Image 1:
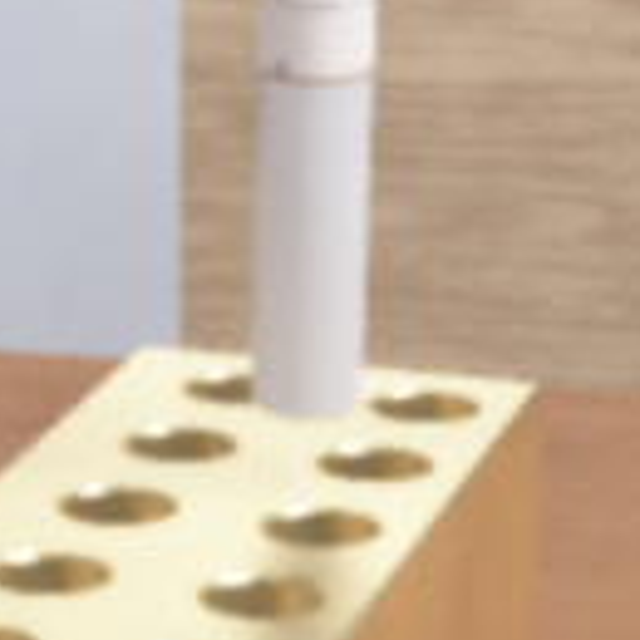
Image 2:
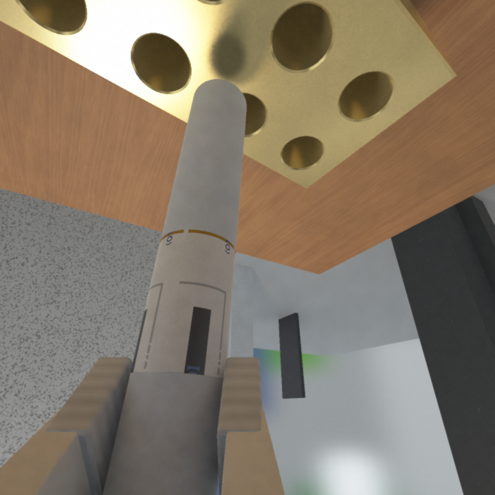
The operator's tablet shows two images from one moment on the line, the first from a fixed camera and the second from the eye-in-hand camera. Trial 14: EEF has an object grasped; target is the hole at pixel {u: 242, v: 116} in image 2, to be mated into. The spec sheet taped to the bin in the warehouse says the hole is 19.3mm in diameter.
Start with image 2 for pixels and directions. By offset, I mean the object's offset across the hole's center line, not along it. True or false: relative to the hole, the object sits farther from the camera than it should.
False

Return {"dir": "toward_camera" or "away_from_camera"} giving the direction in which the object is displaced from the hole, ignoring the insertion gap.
{"dir": "toward_camera"}

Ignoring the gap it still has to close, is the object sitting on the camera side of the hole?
Yes

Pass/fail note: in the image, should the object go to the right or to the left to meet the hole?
To the right

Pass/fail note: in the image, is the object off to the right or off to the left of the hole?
Off to the left

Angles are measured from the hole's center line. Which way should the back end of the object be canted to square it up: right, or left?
It should be canted right.

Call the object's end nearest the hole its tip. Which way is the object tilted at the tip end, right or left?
Right
